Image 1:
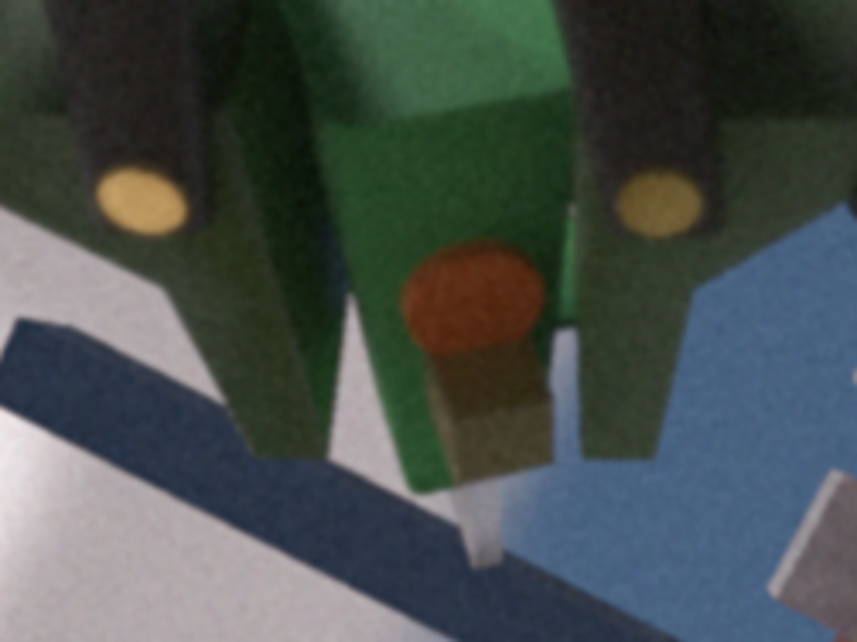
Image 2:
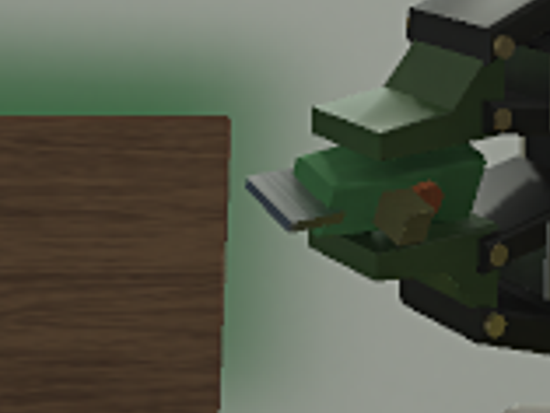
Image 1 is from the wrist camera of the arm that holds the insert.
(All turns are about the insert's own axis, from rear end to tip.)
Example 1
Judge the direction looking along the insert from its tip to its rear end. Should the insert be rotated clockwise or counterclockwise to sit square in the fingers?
counterclockwise

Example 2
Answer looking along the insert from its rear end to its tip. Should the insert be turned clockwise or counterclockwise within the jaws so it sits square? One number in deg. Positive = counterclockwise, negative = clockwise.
-19
